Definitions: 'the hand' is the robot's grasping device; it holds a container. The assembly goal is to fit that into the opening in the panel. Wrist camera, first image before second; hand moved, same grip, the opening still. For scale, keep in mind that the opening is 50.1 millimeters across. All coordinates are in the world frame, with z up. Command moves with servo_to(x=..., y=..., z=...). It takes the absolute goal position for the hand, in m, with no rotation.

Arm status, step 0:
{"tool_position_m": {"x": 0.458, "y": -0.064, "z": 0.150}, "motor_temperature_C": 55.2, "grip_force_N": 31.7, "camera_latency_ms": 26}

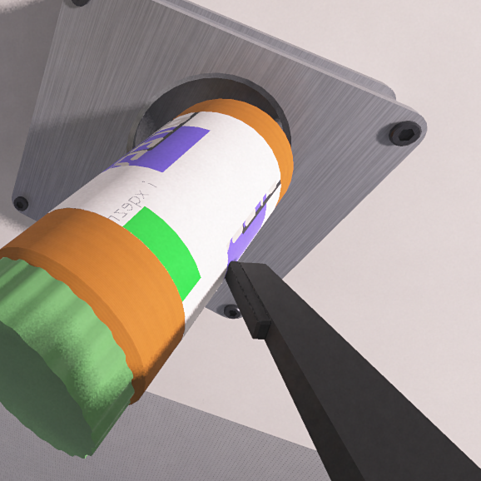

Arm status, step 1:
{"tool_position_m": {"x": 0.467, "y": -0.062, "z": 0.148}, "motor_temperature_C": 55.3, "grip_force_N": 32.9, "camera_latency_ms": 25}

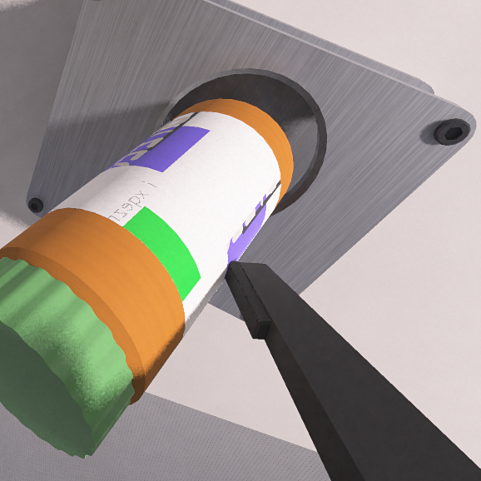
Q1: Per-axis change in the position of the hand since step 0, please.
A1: {"x": 0.009, "y": 0.002, "z": -0.002}
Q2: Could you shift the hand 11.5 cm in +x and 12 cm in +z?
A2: servo_to(x=0.582, y=-0.062, z=0.268)
